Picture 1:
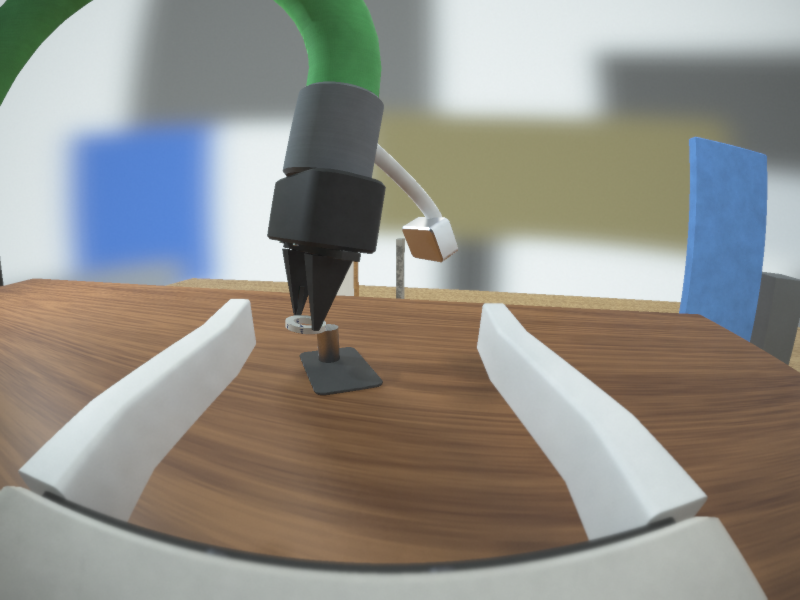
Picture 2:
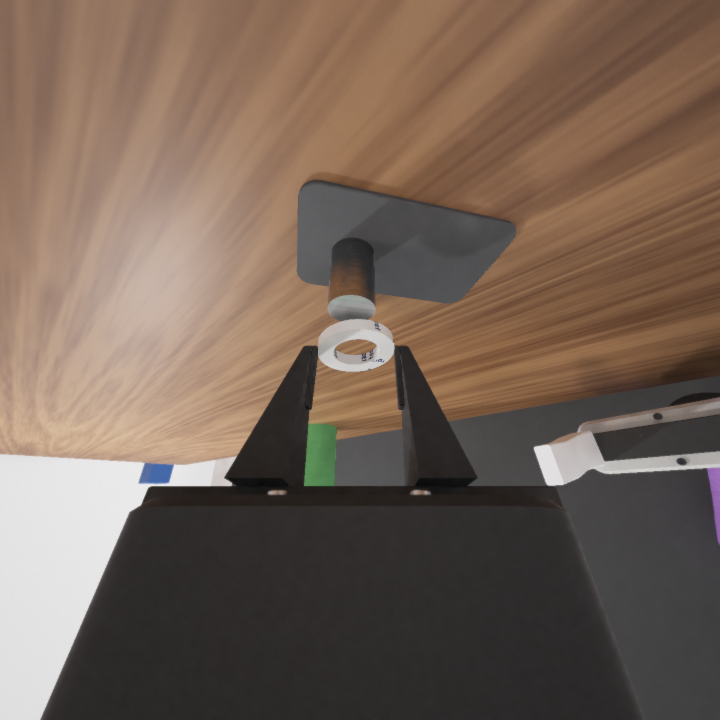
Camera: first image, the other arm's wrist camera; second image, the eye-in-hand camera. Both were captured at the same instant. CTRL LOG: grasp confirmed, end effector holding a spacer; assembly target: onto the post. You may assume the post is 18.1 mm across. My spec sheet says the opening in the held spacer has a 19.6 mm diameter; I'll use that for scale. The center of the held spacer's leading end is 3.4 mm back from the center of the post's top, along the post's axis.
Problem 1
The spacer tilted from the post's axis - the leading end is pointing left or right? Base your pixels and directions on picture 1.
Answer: Left

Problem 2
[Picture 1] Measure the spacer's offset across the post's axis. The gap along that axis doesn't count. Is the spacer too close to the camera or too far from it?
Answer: Too close

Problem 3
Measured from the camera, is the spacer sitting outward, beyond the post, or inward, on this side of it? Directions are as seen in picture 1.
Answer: Inward

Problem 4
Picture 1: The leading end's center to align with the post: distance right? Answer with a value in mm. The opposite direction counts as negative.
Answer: 17.8

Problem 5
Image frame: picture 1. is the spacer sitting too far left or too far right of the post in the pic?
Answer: too far left
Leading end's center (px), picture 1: [305, 327]
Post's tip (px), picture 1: [327, 327]
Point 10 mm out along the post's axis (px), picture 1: [326, 315]
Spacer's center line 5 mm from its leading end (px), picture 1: [305, 321]
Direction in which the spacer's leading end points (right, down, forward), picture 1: [-0.14, 0.97, 0.21]
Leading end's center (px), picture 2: [355, 342]
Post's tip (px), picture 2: [351, 310]
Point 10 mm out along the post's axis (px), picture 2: [351, 333]
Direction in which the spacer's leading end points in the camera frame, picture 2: [-0.07, -0.84, 0.54]
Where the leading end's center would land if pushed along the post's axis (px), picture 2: [355, 336]
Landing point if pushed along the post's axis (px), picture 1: [305, 331]
